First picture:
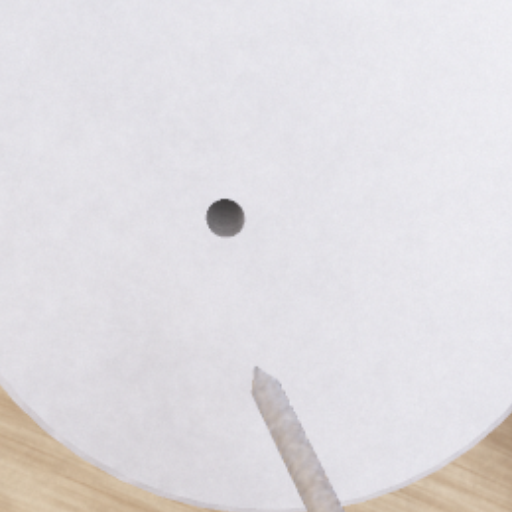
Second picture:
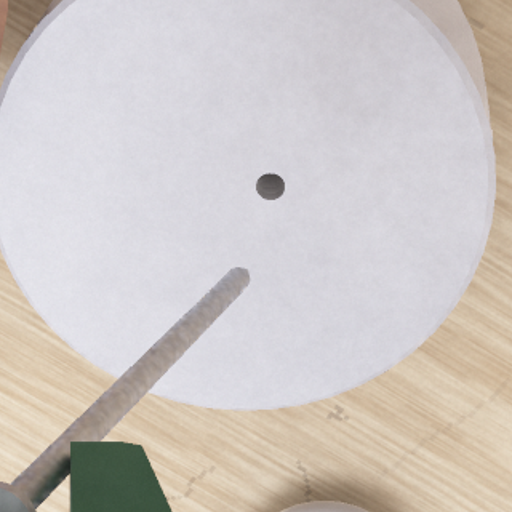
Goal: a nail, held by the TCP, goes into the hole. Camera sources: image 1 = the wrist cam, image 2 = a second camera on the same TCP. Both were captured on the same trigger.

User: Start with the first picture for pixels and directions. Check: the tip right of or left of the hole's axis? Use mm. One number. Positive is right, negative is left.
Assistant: 0.4
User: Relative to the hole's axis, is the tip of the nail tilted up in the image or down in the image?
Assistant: Up
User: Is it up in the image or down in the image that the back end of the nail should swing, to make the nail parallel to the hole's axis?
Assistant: Up
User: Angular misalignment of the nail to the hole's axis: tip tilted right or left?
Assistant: Left
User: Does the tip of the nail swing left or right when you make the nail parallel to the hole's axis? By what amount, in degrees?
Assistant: Right, 8.9°
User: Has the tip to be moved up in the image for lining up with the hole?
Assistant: Yes
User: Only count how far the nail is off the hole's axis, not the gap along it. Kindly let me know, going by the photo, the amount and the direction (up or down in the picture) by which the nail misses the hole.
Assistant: Down, 4.4 mm
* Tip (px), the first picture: (255, 368)
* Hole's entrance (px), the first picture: (225, 218)
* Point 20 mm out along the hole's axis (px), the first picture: (237, 271)
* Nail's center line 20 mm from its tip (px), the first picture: (317, 493)
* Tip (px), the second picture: (246, 270)
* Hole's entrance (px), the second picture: (270, 186)
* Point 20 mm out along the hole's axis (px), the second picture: (257, 252)
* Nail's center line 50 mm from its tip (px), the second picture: (106, 412)
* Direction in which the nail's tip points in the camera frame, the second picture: [0.34, -0.29, 0.90]
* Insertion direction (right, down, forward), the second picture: [0.20, -0.49, 0.85]
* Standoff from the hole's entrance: 34.1 mm
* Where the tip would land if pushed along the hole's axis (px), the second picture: (269, 154)
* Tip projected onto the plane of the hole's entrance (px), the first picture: (233, 263)
